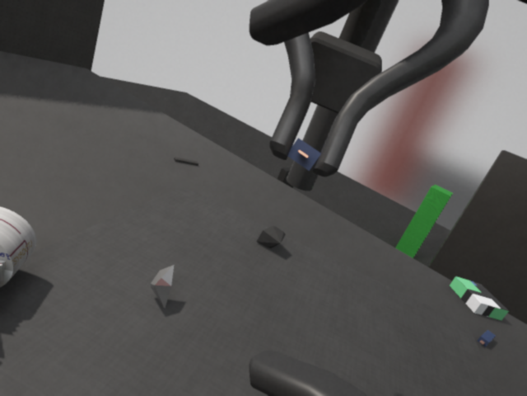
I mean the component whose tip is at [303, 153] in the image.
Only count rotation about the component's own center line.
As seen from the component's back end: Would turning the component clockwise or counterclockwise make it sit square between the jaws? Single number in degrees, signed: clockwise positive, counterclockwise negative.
11.3
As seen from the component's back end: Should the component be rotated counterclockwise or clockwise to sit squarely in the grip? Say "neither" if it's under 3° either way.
clockwise
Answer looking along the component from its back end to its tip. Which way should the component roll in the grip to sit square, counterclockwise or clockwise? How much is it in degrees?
clockwise, 11.3°
